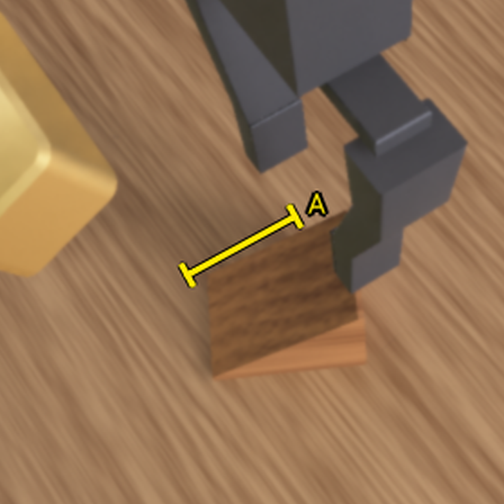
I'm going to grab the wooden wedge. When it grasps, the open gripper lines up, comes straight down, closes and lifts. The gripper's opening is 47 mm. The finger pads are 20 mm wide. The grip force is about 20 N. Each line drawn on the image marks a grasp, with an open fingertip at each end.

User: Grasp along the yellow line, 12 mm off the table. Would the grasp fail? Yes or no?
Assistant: Yes
